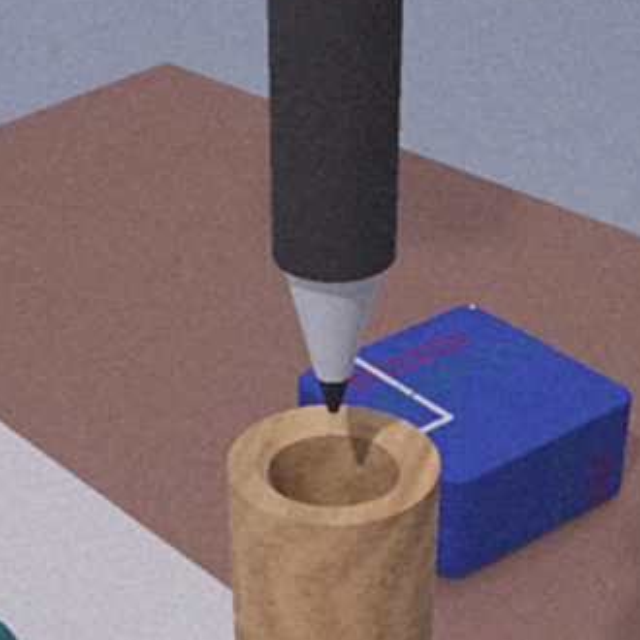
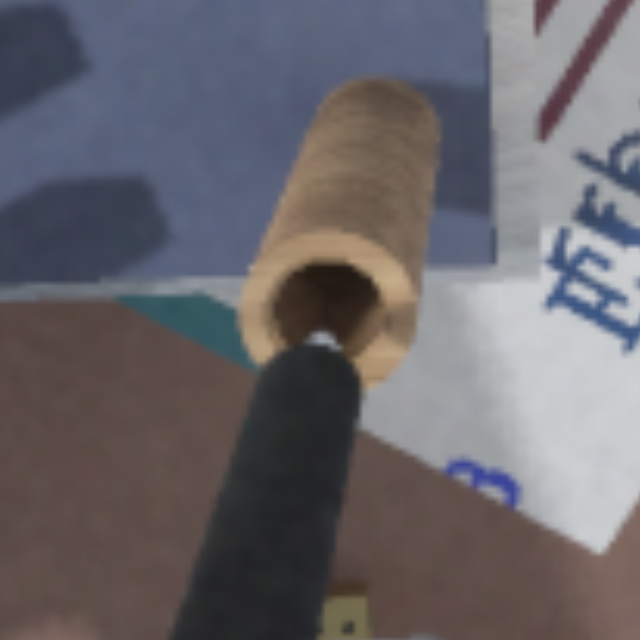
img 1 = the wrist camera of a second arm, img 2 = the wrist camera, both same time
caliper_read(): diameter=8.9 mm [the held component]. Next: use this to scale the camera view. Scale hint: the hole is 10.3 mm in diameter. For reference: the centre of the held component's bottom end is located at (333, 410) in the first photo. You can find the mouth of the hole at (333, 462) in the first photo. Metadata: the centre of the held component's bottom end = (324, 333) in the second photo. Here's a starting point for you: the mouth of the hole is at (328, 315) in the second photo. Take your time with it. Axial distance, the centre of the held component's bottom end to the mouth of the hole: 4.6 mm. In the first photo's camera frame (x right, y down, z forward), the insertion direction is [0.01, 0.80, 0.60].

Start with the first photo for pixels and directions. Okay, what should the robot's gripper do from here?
It's lined up and straight, so slide it straight in.
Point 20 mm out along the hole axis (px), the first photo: (333, 227)
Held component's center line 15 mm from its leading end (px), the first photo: (334, 231)
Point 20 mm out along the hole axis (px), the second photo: (305, 402)
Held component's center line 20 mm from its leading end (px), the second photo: (300, 426)
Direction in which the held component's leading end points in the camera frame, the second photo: [-0.06, -0.17, 0.98]
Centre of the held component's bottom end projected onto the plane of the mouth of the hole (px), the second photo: (329, 315)
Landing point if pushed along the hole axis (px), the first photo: (333, 461)
